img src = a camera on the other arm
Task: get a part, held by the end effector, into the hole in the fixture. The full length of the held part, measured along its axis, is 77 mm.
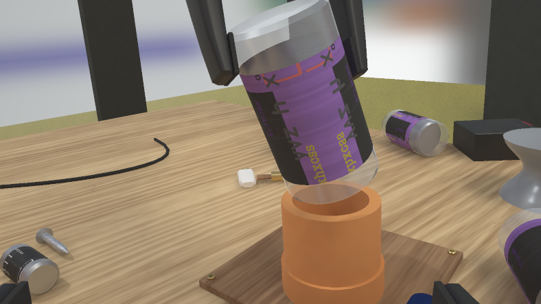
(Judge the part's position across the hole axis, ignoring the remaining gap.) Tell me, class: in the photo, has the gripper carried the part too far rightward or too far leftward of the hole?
It has carried it too far rightward.

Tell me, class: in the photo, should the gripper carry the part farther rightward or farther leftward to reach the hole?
It should carry it farther leftward.

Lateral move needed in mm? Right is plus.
-1.6 mm

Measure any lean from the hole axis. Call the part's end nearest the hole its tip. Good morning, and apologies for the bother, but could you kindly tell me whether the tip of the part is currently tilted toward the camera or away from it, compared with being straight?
Away

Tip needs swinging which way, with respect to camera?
Toward the camera.

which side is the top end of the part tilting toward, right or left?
left

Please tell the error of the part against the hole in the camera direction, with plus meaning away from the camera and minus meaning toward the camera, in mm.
-40.5 mm

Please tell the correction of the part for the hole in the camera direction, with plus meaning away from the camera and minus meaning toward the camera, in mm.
+40.5 mm

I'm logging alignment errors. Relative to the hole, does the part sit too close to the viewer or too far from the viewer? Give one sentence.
It sits too close to the viewer.
